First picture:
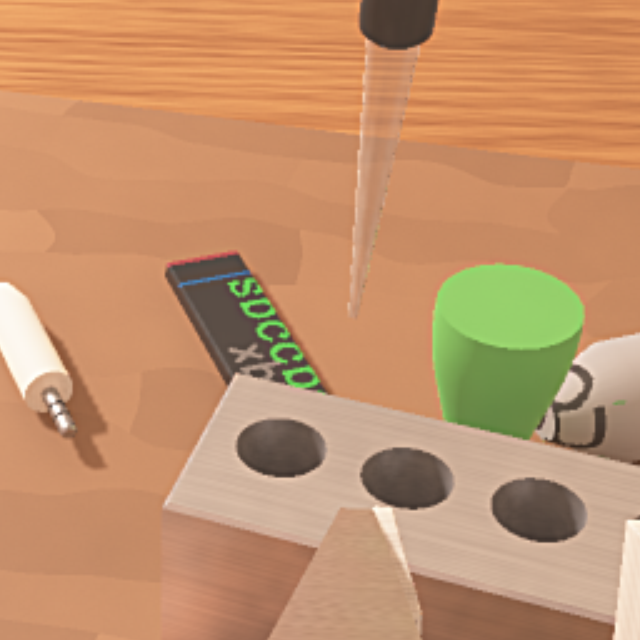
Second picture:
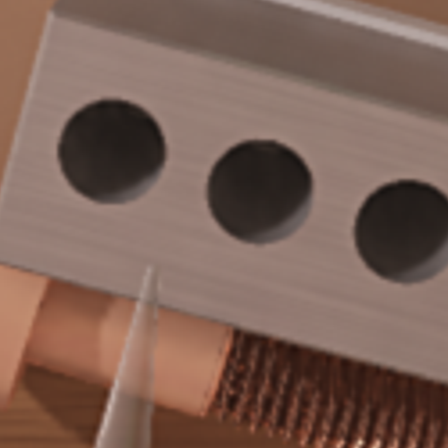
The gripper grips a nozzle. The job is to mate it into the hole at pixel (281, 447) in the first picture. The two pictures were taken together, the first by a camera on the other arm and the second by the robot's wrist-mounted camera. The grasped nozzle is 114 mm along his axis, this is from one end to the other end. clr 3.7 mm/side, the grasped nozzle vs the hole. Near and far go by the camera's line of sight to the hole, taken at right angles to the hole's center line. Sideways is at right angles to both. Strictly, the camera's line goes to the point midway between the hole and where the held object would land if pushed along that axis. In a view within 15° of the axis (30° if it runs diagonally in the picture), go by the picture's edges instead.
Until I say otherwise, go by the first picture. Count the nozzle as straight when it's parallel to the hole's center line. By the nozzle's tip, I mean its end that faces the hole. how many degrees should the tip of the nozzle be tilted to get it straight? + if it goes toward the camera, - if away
+11°
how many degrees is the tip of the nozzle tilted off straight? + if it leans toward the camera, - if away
-11°
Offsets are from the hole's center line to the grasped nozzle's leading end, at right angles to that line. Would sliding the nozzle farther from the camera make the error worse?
No
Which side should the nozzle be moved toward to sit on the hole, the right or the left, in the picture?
left
